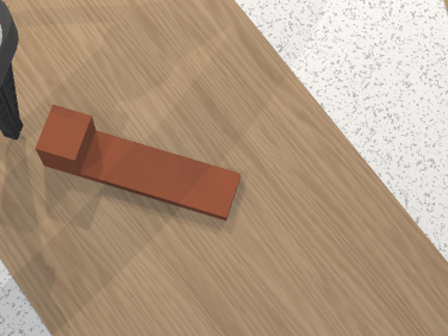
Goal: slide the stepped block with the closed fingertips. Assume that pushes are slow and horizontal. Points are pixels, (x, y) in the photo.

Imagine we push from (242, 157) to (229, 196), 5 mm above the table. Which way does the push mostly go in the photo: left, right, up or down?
down

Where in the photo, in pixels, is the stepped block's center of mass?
(111, 157)

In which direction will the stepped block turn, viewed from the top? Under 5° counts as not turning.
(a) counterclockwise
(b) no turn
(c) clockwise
c
